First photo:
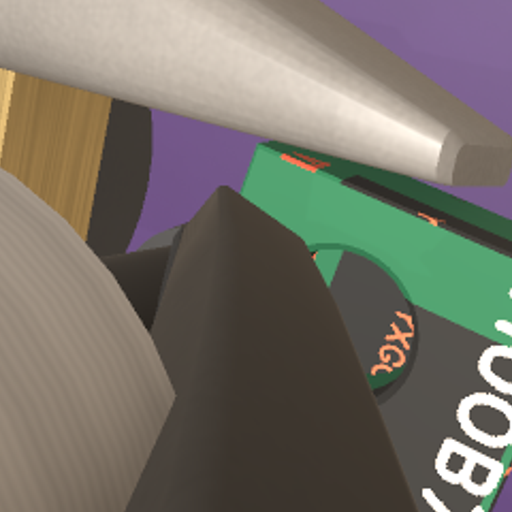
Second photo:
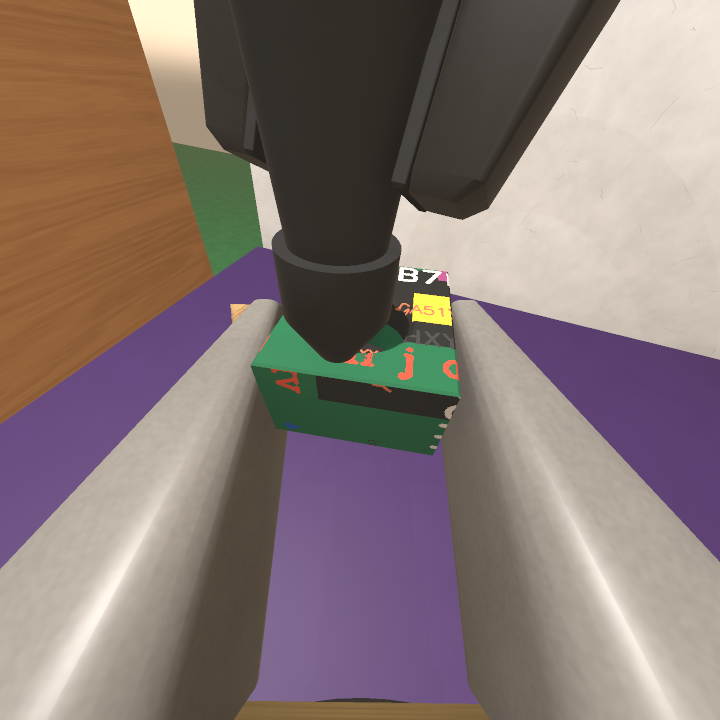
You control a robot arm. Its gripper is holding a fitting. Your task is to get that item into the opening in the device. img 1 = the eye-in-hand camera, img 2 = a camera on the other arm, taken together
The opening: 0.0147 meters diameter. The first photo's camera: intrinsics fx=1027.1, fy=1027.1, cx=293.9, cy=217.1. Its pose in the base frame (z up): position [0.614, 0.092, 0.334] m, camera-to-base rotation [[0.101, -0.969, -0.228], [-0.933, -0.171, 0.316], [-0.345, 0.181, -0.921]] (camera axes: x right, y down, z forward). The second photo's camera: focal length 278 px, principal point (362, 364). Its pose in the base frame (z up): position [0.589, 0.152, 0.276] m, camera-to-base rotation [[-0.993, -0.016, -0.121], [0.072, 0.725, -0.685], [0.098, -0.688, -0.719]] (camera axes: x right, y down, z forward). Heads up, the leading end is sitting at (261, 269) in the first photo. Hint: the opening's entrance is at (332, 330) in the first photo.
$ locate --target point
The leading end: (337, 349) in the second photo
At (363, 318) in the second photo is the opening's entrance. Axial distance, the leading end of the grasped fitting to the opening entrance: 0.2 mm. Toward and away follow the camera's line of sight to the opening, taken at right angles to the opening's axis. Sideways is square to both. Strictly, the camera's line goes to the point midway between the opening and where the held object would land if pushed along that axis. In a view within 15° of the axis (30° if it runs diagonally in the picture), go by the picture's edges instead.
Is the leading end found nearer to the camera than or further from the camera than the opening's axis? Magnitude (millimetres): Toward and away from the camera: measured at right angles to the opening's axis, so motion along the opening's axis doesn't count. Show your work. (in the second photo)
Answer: The second photo: leading end at (337, 349), opening at (363, 318)
The first photo: leading end at (261, 269), opening at (332, 330)
Let g be the gap along the axis, d the offset away from the second photo's camera, and s the offset to the right in the second photo
s ≈ -3.9 mm
In the second photo it looks -4.5 mm out along the axis: 0.8 g + 0.59 d + 0.03 s = -4.5
In the first photo it looks 1.9 mm out along the axis: 0.37 g - 0.6 d + 0.71 s = 1.9
Solving: g = 0.2 mm, d = -7.7 mm
Final answer: 7.7 mm nearer
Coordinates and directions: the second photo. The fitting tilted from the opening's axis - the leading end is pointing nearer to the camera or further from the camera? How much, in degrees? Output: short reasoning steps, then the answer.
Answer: Leading end at (337, 349)
20 mm back along its center line: (338, 181)
If it were straight, that would be at (331, 181)
The difference has a component of 0.1 px nearer to the camera
At about 3.08 px/mm, that's 0.1 / 3.08 = 0.0 mm
Its tail end leans asin(0.0 / 20) = 0° that way
Final answer: 0°
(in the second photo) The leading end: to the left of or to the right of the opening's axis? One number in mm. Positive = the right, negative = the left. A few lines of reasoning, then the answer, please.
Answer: Leading end at (337, 349), opening at (363, 318)
Gap along the axis ≈ 0.2 mm
Pushed straight in, it lands at (337, 350)
Its miss has a component of 26.0 px to the left
Scale that way ≈ 6.72 px/mm
Offset = 26.0 / 6.72 = 3.9 mm
Final answer: -3.9
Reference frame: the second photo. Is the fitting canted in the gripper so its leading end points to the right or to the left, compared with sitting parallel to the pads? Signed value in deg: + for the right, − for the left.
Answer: 0
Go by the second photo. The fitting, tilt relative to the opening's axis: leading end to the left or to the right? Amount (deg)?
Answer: 2° left
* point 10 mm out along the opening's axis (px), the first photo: (295, 357)
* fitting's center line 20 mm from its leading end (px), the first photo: (162, 323)
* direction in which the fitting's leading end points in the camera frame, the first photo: [0.34, -0.15, 0.93]
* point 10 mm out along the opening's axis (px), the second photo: (367, 257)
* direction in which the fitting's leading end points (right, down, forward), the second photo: [-0.07, 0.69, 0.72]
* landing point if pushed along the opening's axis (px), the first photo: (262, 269)
